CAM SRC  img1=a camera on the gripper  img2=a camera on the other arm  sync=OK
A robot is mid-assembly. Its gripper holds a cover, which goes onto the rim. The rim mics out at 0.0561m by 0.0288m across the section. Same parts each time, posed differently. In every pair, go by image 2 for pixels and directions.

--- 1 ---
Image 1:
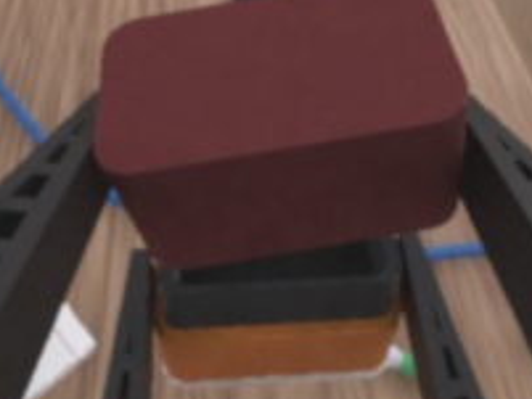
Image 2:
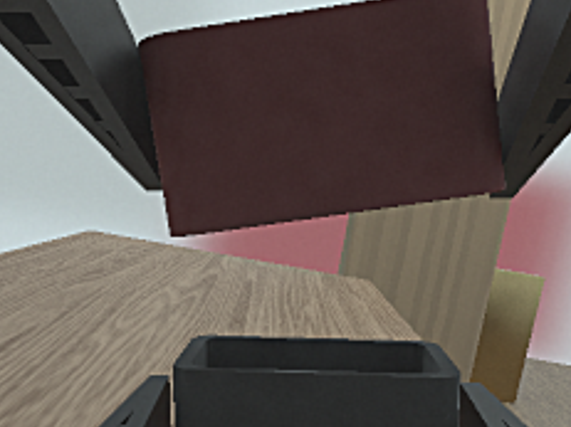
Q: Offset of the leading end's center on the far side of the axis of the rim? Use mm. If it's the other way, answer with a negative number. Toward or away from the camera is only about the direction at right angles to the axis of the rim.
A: -4.2
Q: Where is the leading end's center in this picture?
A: (331, 209)

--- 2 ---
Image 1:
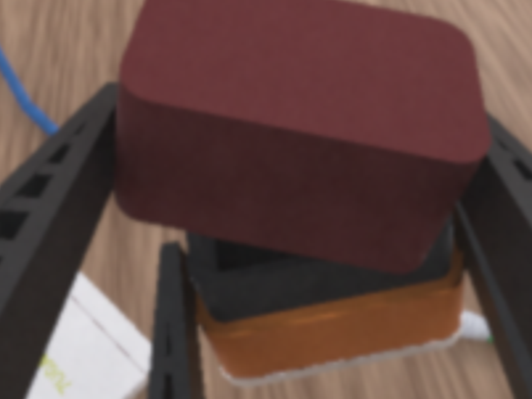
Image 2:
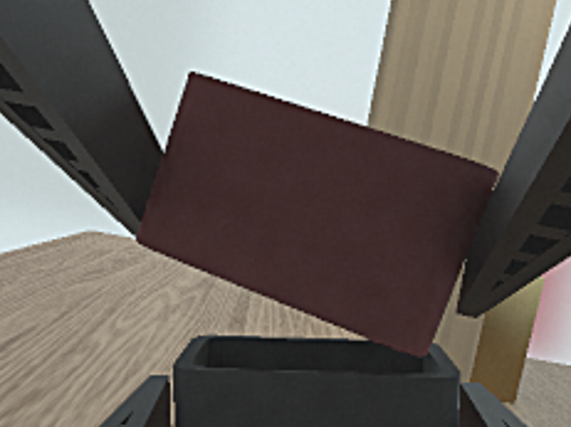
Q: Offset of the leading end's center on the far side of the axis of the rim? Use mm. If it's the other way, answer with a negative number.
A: -1.1
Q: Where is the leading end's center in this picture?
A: (287, 289)

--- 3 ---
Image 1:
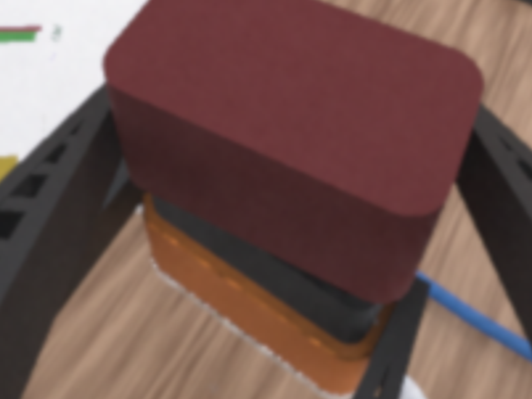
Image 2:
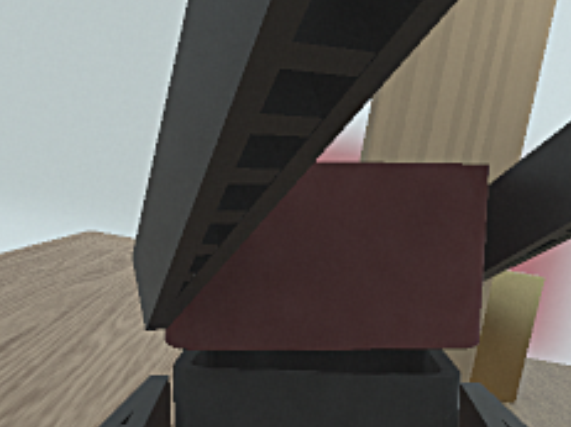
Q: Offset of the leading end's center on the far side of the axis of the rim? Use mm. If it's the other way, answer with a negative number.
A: 0.2
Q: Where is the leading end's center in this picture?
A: (316, 329)
